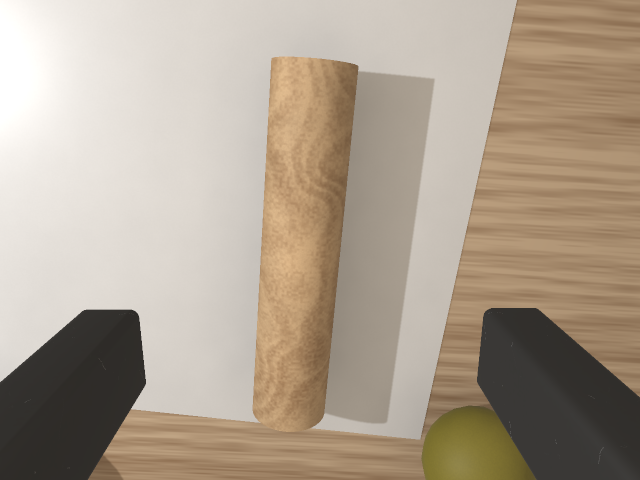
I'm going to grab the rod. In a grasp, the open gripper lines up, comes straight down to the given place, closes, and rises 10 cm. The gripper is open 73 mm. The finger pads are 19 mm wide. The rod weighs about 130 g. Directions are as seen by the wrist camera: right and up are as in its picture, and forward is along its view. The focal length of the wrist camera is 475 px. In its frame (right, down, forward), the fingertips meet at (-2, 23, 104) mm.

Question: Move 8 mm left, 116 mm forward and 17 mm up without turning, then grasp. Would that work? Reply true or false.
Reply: false

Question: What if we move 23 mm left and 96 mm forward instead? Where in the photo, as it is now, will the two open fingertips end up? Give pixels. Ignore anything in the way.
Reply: (173, 296) and (347, 296)

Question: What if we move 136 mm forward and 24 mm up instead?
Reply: (244, 239) and (388, 238)
